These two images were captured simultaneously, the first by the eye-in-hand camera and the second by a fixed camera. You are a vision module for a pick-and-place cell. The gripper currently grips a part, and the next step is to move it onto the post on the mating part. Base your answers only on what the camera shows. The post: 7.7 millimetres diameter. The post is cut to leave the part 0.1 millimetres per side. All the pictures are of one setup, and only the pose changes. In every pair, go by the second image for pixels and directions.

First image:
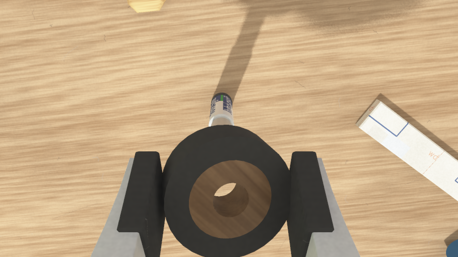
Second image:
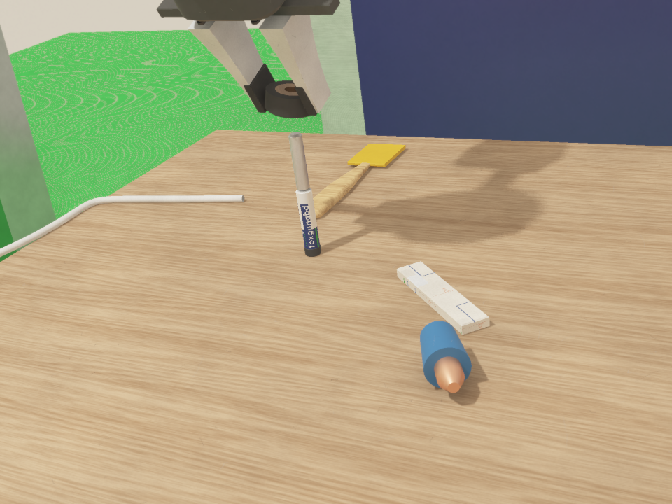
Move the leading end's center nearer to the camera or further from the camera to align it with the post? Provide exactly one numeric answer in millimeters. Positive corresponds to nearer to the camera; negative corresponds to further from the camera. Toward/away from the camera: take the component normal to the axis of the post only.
0.0
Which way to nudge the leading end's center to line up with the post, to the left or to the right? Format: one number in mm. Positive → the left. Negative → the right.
0.0
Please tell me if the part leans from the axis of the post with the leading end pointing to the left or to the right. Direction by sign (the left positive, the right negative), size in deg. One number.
11
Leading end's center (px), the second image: [291, 108]
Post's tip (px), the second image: [294, 133]

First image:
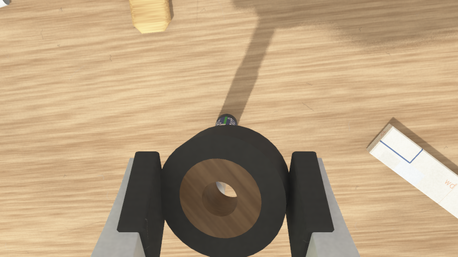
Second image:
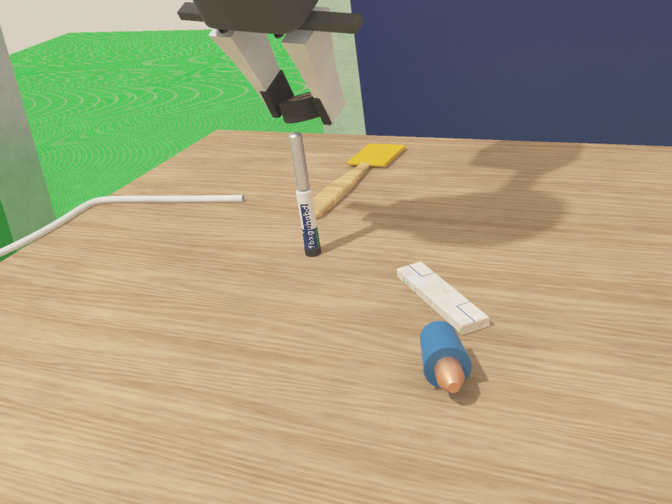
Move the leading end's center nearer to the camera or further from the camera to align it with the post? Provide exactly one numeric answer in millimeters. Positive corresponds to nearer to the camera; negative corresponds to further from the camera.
2.2
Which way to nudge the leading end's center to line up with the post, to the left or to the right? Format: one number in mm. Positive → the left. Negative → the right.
9.2
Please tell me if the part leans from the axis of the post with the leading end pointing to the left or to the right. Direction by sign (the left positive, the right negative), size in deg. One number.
-7
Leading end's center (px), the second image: [309, 116]
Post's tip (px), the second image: [294, 133]

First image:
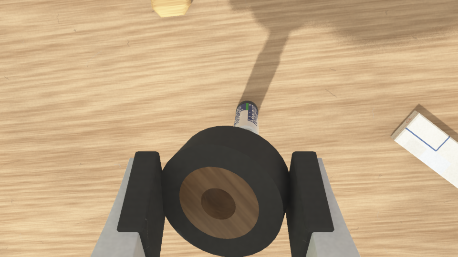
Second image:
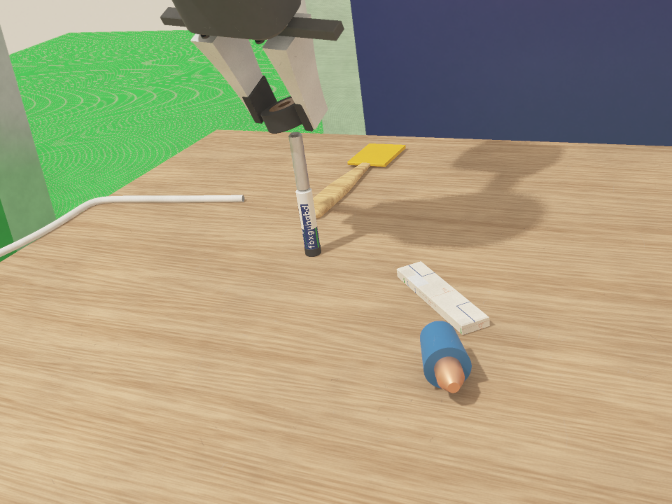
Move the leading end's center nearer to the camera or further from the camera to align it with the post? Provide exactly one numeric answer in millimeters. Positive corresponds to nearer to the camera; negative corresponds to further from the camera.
3.2
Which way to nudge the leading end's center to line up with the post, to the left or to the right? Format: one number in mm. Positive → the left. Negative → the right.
-0.4
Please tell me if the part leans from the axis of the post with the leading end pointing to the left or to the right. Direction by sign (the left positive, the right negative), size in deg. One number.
-15
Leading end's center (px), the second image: [292, 122]
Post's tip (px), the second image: [294, 133]

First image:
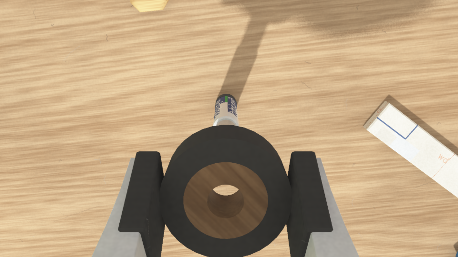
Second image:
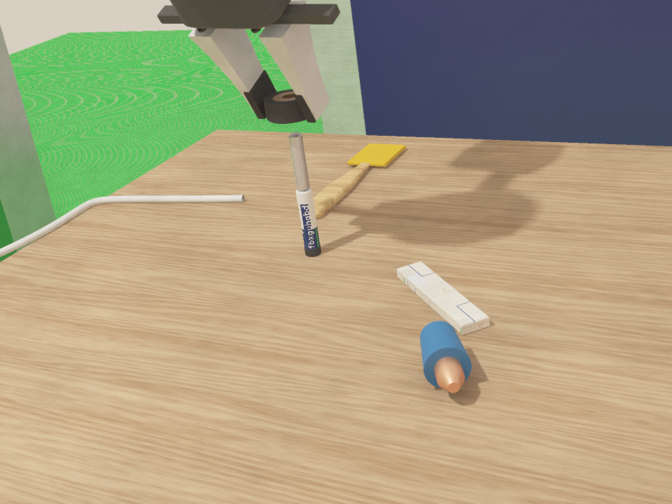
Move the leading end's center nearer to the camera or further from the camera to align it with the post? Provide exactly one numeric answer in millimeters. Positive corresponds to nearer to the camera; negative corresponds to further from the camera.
0.0
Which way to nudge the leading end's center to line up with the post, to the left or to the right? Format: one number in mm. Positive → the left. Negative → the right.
0.0
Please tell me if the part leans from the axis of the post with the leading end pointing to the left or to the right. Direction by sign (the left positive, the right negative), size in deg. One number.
0
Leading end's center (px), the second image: [292, 115]
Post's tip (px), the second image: [294, 133]

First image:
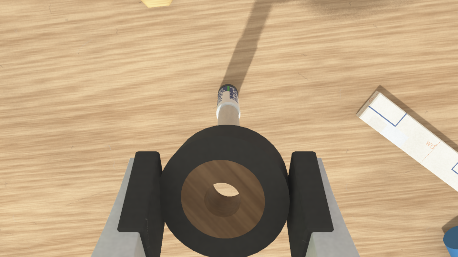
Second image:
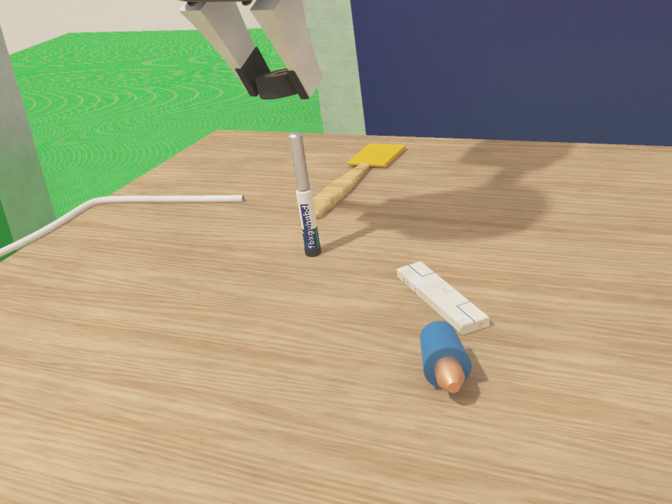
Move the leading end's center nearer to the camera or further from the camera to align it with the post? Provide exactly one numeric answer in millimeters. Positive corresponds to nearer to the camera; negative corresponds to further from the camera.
-1.8
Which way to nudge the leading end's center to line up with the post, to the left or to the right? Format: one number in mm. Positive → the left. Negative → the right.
-1.6
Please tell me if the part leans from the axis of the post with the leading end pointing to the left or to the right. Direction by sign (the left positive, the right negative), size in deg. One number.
-4
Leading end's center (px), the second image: [285, 93]
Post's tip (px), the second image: [294, 133]

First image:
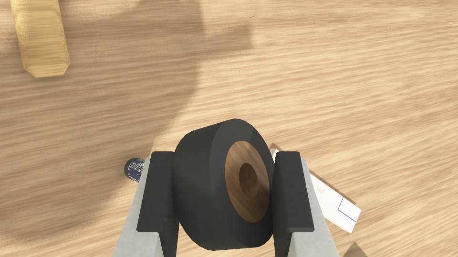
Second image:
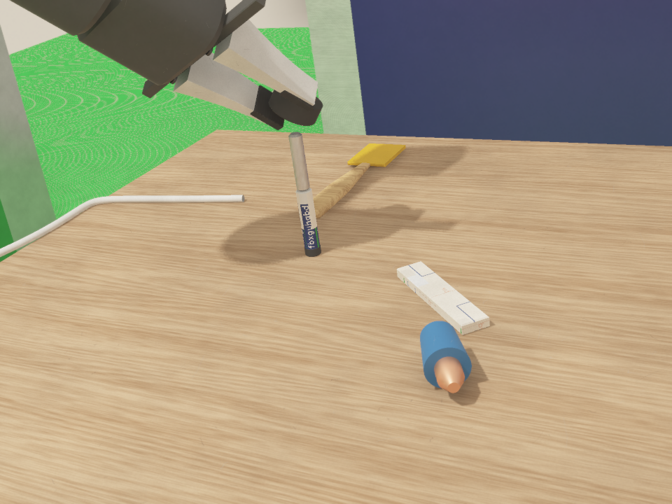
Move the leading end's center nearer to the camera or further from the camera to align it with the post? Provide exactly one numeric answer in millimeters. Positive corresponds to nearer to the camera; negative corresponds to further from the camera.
7.6
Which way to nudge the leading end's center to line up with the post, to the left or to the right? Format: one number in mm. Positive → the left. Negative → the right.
0.0
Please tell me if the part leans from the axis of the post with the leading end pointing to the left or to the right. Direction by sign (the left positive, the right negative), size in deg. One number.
31
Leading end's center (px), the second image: [291, 113]
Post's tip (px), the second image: [294, 133]
